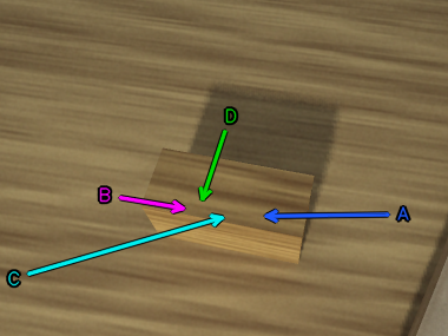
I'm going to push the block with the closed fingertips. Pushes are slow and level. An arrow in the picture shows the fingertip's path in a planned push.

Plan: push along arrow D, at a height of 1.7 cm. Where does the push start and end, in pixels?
From [224, 131] to [202, 198]

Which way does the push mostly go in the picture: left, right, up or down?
down

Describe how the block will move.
It slides, and turns counterclockwise by about 30° (seen from above).
